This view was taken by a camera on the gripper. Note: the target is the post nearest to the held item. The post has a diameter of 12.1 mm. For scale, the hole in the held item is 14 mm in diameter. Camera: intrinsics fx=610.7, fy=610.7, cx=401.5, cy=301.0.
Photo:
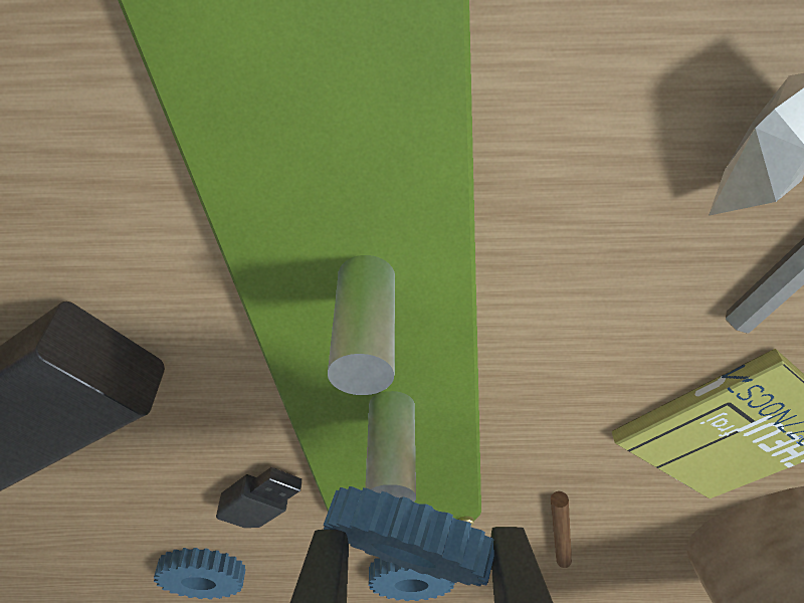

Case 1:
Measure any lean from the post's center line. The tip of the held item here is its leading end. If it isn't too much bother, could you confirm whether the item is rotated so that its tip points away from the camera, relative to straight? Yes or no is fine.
No
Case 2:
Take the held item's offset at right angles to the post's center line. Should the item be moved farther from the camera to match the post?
Yes
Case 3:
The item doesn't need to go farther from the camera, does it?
Yes, it does.
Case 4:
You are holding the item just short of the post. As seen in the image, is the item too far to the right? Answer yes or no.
Yes
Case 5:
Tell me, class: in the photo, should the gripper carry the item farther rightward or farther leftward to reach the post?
It should carry it farther leftward.
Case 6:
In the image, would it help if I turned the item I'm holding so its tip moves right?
No
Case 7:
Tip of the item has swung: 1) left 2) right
2
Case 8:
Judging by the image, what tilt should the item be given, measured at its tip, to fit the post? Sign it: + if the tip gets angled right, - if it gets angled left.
-17.9°
